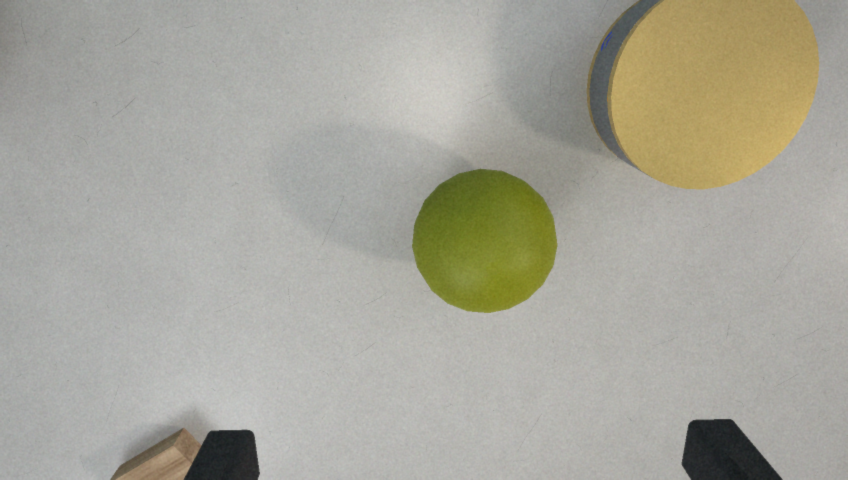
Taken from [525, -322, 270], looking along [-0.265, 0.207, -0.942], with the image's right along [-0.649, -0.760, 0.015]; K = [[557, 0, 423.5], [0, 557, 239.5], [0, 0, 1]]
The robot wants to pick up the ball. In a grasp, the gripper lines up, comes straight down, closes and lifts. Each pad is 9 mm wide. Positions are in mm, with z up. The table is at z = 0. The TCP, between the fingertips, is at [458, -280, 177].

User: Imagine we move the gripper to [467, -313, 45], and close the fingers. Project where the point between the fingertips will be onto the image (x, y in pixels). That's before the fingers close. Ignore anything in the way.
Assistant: [490, 170]

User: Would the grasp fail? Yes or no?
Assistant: Yes
